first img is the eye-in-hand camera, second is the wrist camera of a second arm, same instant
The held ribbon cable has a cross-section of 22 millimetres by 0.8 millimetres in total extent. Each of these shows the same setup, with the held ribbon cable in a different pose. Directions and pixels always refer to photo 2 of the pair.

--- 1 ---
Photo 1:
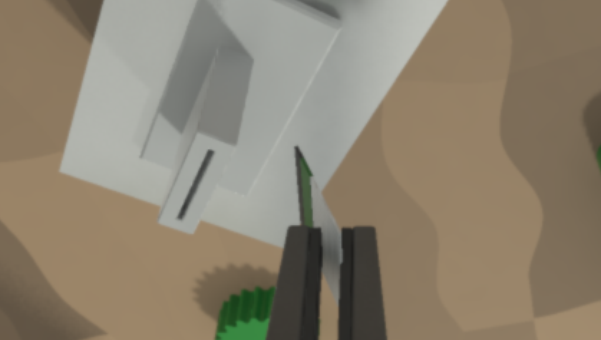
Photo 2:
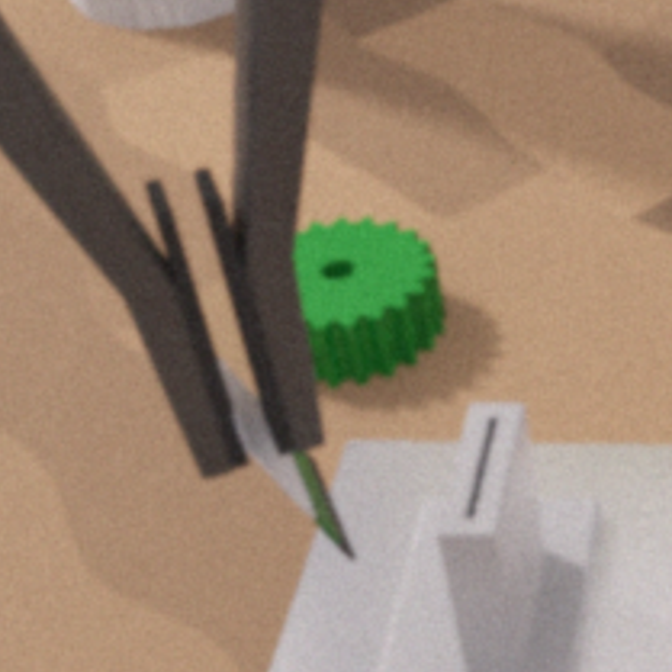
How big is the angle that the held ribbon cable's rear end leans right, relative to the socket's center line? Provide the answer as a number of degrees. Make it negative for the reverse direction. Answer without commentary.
-21
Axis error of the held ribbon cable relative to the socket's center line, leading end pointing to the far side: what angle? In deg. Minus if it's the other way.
5
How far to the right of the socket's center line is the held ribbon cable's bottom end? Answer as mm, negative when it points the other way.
-22.1
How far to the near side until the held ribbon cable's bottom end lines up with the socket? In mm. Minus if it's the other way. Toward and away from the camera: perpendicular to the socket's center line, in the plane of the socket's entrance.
-3.9
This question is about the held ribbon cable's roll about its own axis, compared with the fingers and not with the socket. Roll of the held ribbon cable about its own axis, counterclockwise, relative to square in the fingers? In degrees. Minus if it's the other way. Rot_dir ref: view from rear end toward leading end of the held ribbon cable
0
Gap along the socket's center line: 0.7 mm

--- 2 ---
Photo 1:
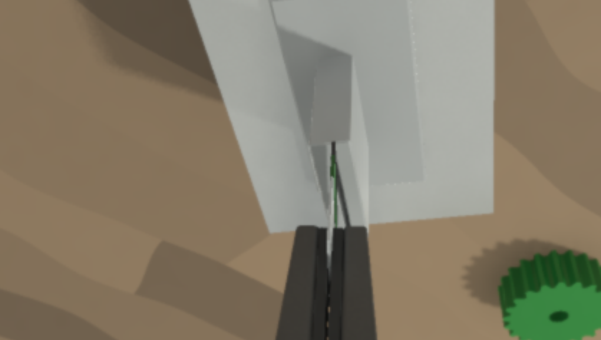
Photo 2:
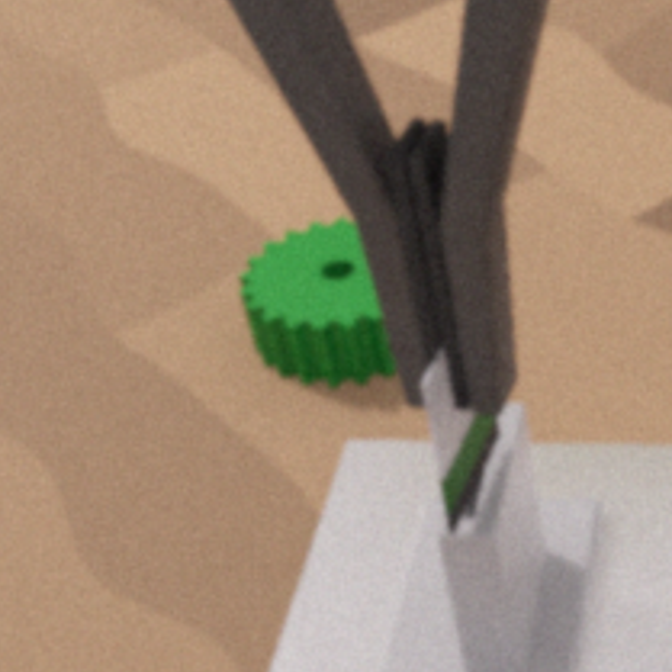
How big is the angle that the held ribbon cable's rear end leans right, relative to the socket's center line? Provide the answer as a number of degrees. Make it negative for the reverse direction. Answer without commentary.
0
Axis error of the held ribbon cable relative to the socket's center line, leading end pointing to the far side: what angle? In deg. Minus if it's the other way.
0
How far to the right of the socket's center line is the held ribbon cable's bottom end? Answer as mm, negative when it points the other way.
-1.3
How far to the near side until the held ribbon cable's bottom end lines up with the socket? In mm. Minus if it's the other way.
-5.8
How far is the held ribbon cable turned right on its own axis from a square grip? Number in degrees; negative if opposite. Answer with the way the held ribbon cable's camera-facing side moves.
0
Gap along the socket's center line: 1.9 mm
